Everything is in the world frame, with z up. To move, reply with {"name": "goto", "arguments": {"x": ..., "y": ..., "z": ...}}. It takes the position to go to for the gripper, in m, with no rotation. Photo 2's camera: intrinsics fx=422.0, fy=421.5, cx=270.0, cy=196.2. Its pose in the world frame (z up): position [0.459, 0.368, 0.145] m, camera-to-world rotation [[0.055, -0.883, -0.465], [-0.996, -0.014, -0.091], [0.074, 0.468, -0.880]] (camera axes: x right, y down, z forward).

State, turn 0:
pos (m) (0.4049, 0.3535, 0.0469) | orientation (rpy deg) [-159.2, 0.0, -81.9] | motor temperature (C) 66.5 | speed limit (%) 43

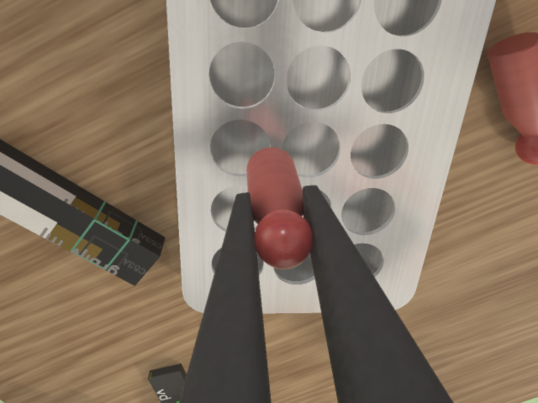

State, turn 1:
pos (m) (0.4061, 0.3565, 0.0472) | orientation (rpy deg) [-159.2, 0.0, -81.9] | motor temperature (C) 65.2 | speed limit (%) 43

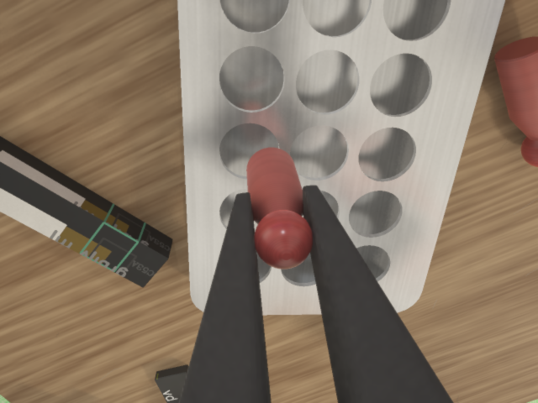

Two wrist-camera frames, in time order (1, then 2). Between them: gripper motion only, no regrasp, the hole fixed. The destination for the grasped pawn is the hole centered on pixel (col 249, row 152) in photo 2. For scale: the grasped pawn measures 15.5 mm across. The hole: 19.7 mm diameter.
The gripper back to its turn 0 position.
{"name": "goto", "arguments": {"x": 0.4049, "y": 0.3535, "z": 0.0469}}
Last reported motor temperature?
65.2 C
